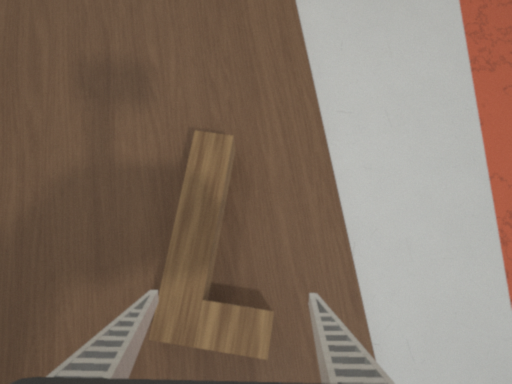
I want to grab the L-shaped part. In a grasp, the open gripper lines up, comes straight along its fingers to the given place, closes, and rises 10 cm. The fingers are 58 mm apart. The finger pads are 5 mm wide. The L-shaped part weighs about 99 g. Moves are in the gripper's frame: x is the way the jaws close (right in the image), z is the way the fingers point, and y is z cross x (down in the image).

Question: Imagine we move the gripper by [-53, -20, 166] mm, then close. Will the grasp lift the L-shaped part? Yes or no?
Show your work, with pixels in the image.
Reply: Open fingertips: [144, 150] and [218, 151]
Their height above the table: 15 mm
Way in: a finger hits the L-shaped part at [218, 159].
Answer: No

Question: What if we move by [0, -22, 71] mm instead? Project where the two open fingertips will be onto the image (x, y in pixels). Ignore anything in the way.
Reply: [189, 186] and [296, 187]

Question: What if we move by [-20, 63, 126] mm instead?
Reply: [181, 270] and [258, 271]

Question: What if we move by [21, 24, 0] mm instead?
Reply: [212, 348] and [356, 351]

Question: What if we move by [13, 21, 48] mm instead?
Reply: [209, 276] and [320, 279]
